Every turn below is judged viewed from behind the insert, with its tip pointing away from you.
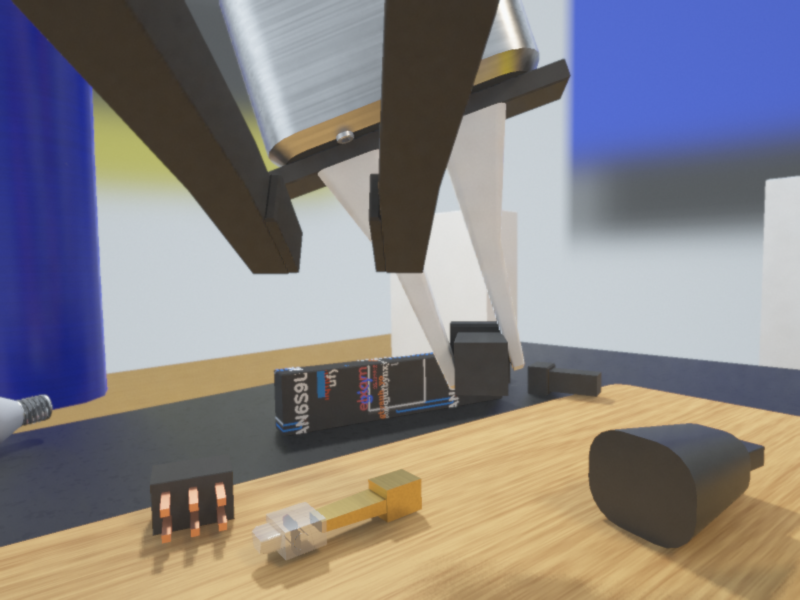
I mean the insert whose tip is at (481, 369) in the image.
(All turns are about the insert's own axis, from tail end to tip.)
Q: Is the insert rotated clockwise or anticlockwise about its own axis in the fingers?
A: Anticlockwise
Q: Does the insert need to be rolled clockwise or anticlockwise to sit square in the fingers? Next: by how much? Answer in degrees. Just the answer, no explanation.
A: Clockwise, 18 degrees
